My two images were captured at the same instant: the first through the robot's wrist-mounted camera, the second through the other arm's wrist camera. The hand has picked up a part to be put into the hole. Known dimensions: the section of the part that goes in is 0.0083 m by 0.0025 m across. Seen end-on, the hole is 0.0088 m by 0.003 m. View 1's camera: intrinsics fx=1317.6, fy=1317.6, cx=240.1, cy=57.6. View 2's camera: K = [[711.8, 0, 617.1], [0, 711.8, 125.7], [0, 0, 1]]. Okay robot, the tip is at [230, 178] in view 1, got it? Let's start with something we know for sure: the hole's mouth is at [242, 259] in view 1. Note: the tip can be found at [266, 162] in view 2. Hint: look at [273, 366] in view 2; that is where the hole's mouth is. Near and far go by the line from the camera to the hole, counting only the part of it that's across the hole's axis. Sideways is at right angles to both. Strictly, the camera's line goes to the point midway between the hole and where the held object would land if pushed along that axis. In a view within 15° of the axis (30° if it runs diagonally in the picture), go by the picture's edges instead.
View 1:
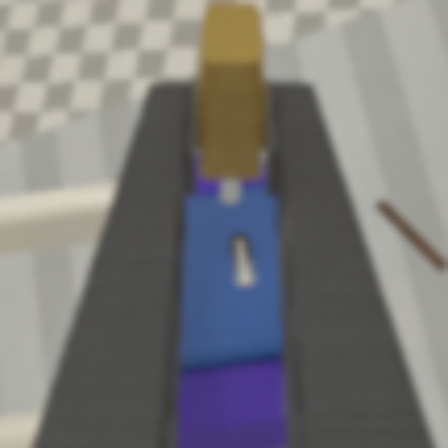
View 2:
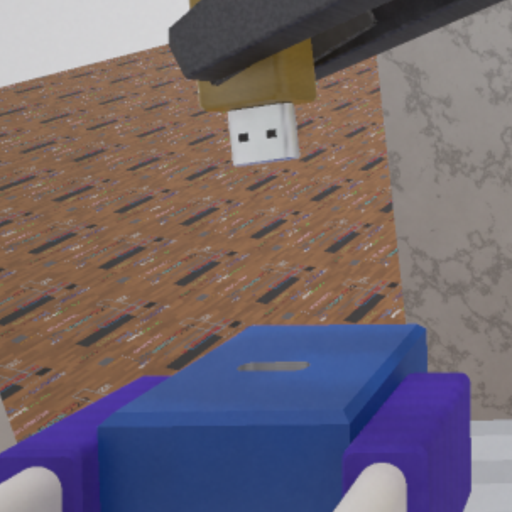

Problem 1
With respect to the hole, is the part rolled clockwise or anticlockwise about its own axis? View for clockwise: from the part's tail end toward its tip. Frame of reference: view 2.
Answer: clockwise
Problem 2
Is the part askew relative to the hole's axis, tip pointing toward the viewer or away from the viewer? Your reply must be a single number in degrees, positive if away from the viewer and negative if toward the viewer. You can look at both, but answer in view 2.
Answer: -7.2
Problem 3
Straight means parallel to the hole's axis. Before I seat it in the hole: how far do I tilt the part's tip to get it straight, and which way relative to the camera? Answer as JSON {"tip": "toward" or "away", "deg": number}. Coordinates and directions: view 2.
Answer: {"tip": "away", "deg": 7.2}
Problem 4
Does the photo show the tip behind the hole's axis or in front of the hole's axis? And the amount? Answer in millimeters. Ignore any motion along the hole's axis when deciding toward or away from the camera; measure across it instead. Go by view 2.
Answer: 0.2 mm in front
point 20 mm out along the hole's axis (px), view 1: [234, 196]
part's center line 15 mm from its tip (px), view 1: [231, 106]
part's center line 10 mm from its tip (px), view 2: [258, 81]
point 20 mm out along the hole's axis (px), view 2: [269, 205]
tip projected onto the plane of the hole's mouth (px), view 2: [273, 367]
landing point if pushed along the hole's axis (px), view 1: [240, 259]
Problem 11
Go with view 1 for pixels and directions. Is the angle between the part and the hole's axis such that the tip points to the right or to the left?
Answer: left
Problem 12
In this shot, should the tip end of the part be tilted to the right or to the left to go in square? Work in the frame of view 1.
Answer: It should be tilted to the right.
